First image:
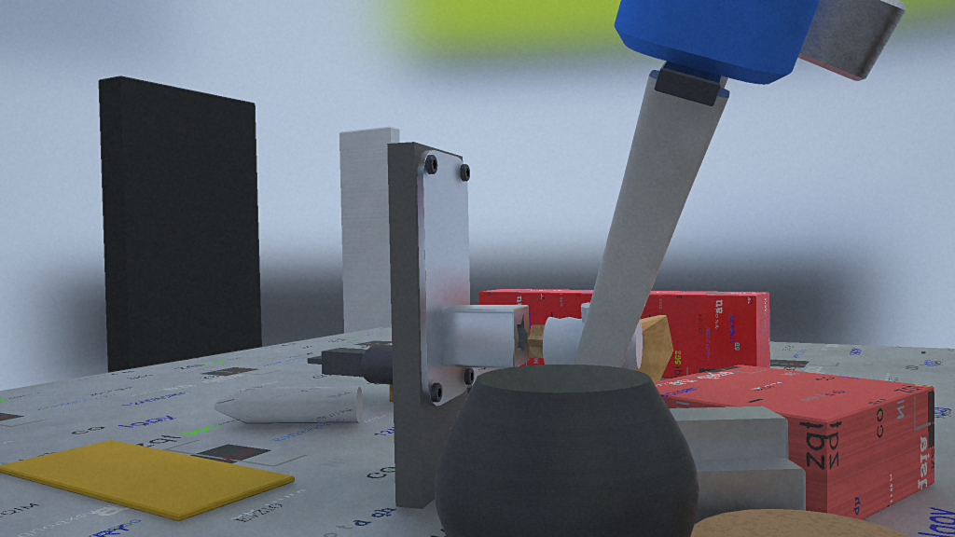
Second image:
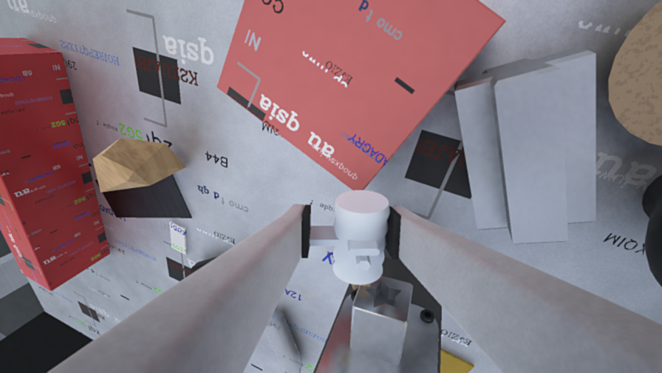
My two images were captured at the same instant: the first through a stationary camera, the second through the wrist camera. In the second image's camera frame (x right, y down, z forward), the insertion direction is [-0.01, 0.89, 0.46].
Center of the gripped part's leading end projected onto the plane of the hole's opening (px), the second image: [357, 280]
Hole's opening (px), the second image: [383, 294]
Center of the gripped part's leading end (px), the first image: [531, 342]
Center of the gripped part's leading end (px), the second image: [357, 279]
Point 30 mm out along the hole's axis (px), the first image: [607, 337]
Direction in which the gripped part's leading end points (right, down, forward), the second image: [-0.01, 0.89, 0.46]
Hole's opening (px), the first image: [521, 335]
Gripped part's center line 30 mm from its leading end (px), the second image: [360, 221]
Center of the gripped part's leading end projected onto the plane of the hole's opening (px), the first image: [530, 342]

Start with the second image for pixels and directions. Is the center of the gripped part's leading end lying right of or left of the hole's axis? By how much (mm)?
Left, 11.6 mm

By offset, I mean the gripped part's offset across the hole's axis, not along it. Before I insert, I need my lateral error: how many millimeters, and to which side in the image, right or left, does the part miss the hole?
11.6 mm, left

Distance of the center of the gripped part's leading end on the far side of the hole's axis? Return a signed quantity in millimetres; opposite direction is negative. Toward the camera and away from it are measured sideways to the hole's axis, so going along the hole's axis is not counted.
5.5

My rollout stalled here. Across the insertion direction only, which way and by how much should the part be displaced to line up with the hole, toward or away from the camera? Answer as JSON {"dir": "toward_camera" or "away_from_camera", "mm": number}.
{"dir": "toward_camera", "mm": 5.5}

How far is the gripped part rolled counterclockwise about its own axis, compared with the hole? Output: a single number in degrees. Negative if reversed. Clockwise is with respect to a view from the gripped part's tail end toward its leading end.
20.6

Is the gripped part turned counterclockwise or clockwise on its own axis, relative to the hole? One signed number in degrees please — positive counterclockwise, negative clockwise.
20.6
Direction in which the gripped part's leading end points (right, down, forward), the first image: [-0.95, 0.01, 0.31]
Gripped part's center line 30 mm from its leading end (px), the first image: [613, 343]
